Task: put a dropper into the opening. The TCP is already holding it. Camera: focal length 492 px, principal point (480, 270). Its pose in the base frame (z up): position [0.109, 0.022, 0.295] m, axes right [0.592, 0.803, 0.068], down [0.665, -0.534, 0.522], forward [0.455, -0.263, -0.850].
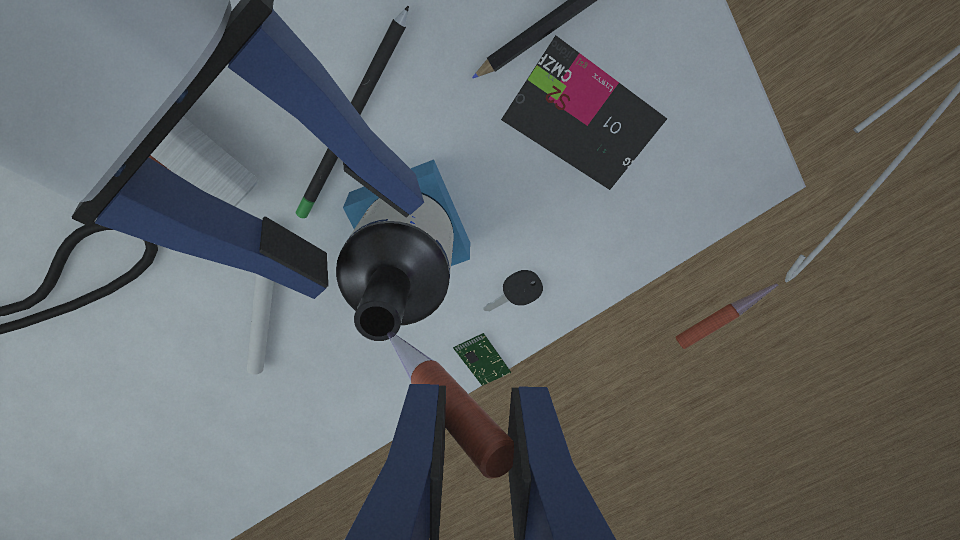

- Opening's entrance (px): (377, 321)
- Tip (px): (390, 333)
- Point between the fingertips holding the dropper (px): (477, 418)
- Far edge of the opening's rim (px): (372, 335)
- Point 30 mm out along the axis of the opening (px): (362, 364)
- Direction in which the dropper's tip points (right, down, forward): [-0.51, -0.30, 0.81]
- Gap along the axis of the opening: 5.8 mm
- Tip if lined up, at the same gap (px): (374, 328)
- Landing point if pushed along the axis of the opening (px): (392, 326)
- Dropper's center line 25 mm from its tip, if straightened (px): (379, 370)

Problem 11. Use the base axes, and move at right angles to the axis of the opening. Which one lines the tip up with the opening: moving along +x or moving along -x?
-x

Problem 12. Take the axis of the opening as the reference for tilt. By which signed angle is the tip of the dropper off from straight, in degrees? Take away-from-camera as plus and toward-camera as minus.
+13.4°

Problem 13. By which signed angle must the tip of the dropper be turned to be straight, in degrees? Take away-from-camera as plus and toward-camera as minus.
-13.4°

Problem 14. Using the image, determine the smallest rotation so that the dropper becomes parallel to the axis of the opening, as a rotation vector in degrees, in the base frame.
[25, -15, 4]

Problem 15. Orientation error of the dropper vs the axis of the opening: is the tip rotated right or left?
Left

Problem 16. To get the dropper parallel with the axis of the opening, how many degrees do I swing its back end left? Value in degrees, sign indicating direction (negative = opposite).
26.6

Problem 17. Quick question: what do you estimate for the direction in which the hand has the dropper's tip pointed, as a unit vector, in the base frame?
[-0.13, -0.46, -0.88]

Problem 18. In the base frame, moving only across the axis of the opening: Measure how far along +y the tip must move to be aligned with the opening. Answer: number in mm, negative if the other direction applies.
-3.4

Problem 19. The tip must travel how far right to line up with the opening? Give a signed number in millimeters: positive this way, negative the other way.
-6.4

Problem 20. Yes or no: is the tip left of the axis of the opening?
No

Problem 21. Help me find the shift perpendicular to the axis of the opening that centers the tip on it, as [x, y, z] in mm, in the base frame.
[-5.4, -3.4, -0.6]
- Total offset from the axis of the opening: 6.4 mm
